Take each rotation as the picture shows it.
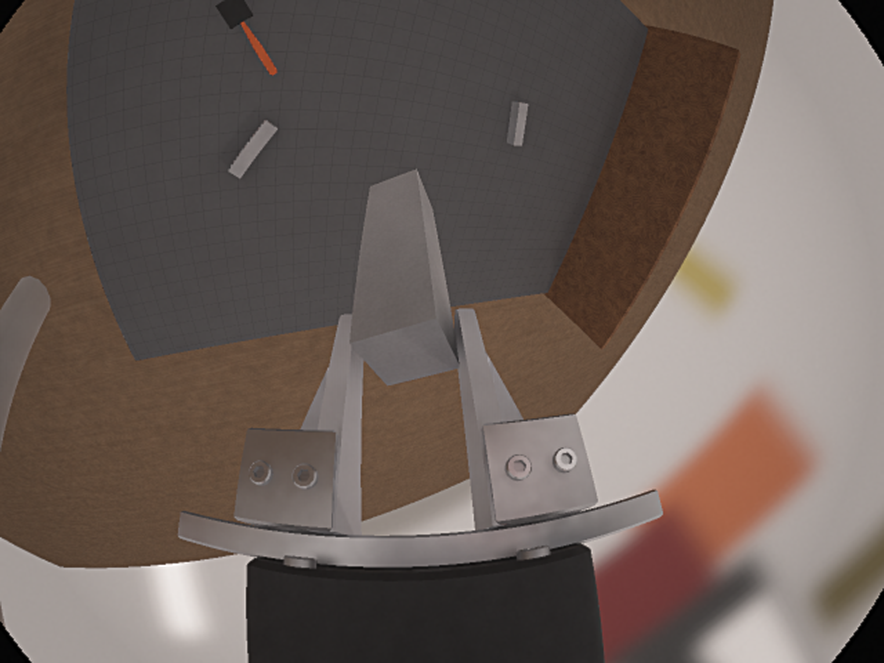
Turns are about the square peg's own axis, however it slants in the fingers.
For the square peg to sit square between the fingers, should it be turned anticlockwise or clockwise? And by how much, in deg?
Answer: 19 deg clockwise

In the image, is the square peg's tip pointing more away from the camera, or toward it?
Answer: away
